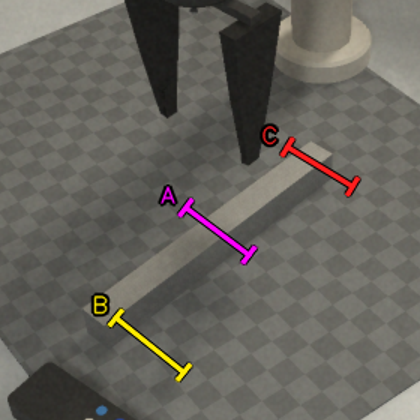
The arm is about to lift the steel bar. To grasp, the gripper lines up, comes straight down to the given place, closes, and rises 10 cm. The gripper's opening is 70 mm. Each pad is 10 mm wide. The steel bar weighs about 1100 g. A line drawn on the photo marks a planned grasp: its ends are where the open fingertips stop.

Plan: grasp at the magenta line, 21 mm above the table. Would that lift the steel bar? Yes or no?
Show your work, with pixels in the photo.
Open fingertips: (185, 207) and (248, 255)
Way in: clear.
The fingers overlap it by 4 mm from their tips.
Width at the pads: 23 mm
Once gripped, the pads press on it head-on.
Weight: about 1100 g
Center of mass: (216, 238), 0 mm horizontally from the middle of where it's gripped
The pads can hold that.
Answer: Yes
